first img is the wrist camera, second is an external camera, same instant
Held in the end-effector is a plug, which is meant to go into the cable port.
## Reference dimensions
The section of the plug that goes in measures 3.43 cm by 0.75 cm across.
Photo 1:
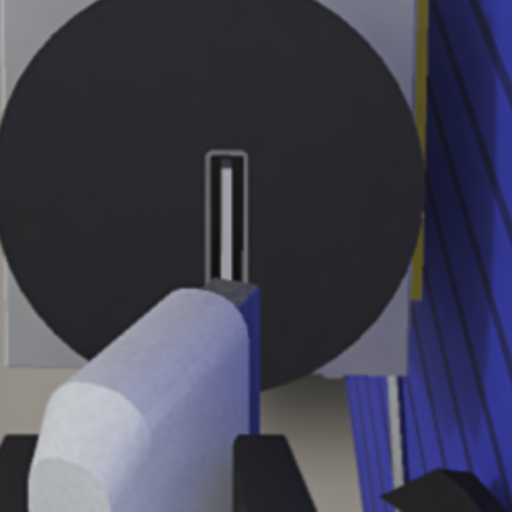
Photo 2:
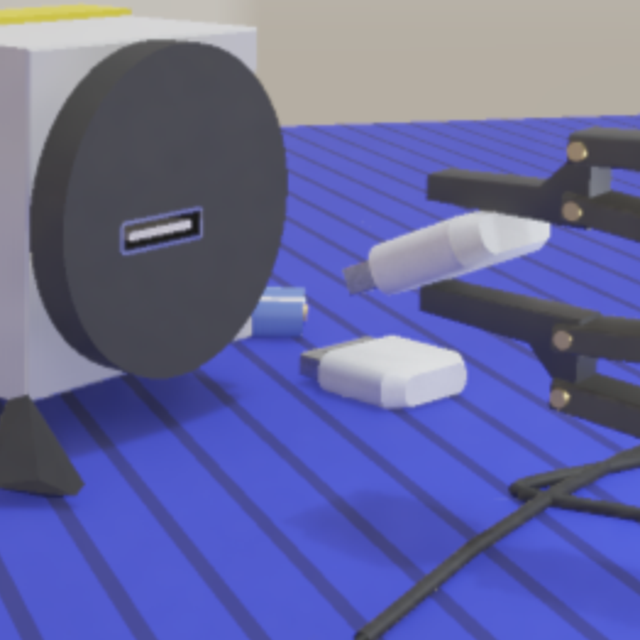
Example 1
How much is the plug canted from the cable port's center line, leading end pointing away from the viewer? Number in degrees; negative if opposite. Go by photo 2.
9
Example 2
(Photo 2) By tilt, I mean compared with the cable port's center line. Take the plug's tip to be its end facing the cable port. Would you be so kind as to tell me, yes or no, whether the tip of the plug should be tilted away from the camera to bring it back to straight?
No
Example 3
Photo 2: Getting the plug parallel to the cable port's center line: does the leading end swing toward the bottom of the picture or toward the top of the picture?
Up
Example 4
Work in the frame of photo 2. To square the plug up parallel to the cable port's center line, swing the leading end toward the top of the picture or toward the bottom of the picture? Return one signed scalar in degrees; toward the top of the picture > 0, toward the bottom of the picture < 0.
22
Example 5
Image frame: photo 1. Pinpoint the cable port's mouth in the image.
(226, 226)
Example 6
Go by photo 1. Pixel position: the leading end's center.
(237, 390)
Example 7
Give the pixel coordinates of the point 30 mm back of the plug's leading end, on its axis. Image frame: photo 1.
(143, 506)
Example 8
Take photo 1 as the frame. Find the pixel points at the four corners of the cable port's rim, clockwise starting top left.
(210, 154), (243, 155), (242, 298), (209, 297)
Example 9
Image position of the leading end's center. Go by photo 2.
(384, 272)
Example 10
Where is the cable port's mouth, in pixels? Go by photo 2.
(163, 230)
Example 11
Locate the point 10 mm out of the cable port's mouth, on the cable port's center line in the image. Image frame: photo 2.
(187, 235)
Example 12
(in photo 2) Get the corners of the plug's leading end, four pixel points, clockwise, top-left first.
(341, 269), (418, 249), (426, 275), (349, 296)
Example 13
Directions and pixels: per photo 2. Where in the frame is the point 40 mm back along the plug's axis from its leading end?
(496, 234)
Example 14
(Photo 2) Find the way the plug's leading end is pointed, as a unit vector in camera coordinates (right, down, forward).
[-0.68, 0.34, 0.64]
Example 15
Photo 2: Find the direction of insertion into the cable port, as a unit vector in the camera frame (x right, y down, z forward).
[-0.77, -0.06, 0.63]
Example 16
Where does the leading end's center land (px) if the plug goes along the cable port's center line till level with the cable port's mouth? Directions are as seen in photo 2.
(163, 230)
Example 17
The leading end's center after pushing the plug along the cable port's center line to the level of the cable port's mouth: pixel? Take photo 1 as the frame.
(226, 226)
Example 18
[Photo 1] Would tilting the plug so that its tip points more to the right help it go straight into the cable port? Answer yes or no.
no
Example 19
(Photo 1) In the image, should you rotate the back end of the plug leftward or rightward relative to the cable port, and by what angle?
Rightward, 24°
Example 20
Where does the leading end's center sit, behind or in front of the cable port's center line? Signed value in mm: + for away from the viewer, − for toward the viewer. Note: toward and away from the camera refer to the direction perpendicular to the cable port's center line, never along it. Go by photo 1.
0.0
